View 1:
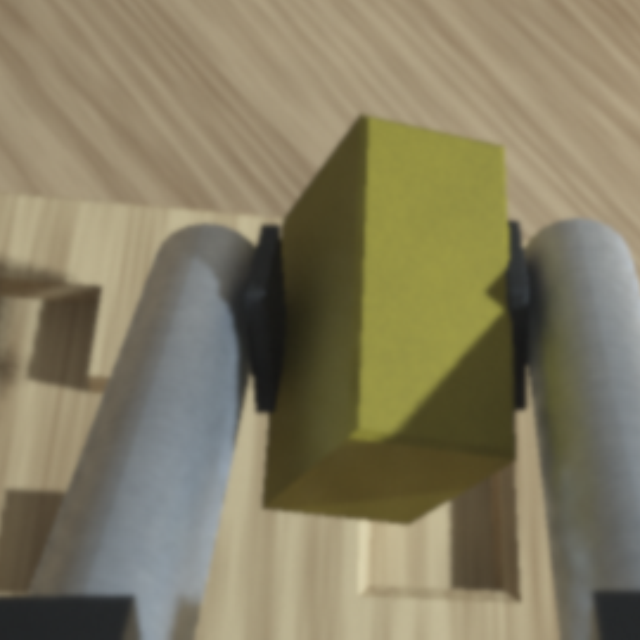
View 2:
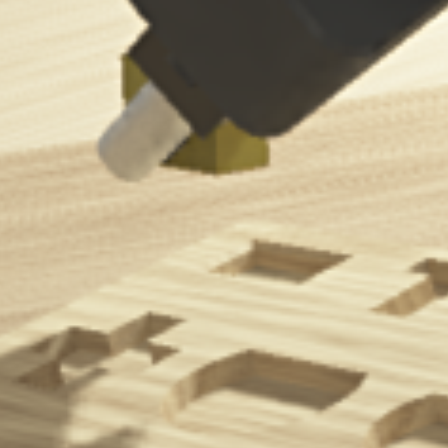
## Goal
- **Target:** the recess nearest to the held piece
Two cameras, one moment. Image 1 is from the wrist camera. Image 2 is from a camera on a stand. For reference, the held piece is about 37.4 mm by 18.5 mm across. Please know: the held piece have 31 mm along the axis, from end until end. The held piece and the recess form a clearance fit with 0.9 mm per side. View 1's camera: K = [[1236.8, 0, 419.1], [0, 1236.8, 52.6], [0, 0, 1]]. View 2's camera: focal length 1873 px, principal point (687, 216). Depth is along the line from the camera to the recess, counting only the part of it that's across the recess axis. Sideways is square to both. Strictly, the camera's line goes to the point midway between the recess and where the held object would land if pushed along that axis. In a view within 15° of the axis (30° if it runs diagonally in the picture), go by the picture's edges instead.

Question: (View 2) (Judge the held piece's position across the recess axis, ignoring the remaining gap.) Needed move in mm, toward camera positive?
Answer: -15 mm

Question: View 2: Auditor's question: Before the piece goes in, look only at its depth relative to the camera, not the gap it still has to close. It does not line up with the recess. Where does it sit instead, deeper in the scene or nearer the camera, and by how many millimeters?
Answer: Nearer the camera, 15 mm

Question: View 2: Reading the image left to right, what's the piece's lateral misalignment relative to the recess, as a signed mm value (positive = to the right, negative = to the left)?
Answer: -15 mm

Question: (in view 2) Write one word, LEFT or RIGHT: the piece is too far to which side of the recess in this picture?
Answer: LEFT

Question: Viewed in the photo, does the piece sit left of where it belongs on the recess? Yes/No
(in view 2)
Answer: Yes

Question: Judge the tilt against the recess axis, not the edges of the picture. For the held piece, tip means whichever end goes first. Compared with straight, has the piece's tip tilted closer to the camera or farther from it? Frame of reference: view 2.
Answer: Closer to the camera.

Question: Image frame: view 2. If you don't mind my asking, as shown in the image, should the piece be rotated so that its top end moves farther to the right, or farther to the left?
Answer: Its top end should move 10° farther to the left.

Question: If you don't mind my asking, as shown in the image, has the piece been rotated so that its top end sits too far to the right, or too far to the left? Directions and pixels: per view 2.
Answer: Its top end sits 10° too far to the right.

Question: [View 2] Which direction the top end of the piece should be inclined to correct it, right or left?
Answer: It should be inclined to the left.
